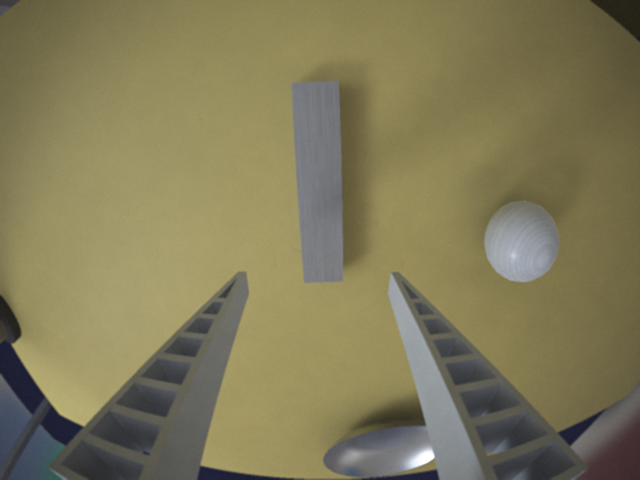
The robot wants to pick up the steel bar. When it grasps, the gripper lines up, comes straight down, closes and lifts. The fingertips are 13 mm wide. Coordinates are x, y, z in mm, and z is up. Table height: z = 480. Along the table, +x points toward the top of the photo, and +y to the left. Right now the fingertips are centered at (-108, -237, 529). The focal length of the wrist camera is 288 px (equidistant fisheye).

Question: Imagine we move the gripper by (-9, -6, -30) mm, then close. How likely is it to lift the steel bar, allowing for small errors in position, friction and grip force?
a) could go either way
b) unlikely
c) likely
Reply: b

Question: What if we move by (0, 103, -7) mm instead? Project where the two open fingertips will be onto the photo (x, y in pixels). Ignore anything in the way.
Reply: (105, 269) and (201, 275)

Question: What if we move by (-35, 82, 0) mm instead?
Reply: (139, 322) and (242, 333)
